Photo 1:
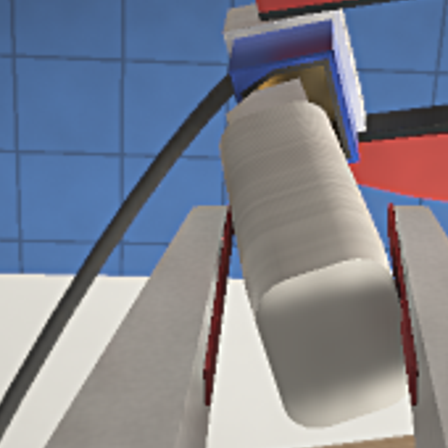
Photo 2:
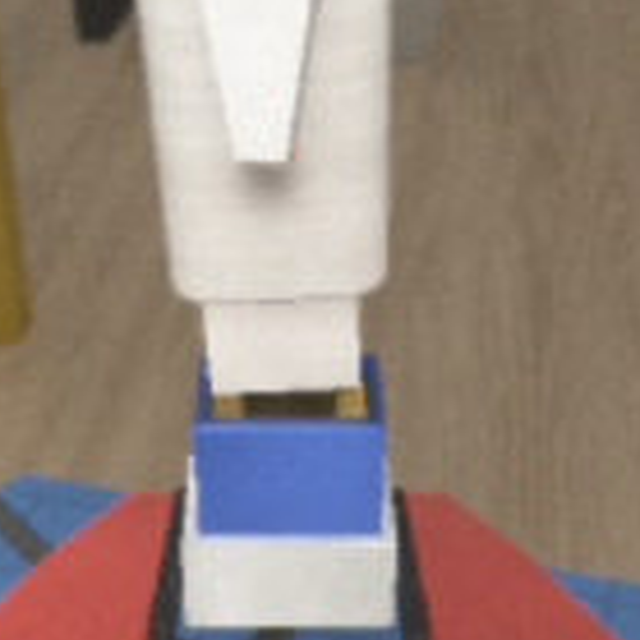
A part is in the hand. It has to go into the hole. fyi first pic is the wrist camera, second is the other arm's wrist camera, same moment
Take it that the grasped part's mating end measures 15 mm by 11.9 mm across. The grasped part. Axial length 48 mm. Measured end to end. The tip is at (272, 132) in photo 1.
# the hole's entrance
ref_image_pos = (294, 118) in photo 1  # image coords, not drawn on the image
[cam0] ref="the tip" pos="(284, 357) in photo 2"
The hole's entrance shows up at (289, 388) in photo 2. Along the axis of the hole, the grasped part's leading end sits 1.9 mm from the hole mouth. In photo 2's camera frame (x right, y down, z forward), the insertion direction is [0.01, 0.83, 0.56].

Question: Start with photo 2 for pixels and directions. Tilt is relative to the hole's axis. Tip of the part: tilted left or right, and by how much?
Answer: Right by 3°
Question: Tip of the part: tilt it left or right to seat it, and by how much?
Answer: Left by 3°
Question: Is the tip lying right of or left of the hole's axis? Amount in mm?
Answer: left, 1 mm
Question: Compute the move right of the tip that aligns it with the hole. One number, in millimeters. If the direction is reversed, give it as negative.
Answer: 1
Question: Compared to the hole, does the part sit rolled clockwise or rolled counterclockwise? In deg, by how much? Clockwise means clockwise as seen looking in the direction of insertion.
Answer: counterclockwise, 1°
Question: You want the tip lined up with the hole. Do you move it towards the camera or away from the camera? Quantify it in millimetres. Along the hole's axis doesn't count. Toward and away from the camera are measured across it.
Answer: towards, 4 mm
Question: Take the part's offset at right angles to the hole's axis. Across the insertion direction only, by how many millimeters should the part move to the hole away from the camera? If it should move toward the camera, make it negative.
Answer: -4 mm
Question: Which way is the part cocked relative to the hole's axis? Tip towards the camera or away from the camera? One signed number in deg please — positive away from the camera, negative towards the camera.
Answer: 10
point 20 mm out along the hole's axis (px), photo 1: (292, 187)
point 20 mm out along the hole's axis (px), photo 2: (290, 205)
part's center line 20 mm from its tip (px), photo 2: (274, 189)
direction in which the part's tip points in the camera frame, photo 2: [0.06, 0.72, 0.70]
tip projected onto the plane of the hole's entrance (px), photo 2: (284, 373)
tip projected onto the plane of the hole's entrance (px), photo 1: (273, 126)
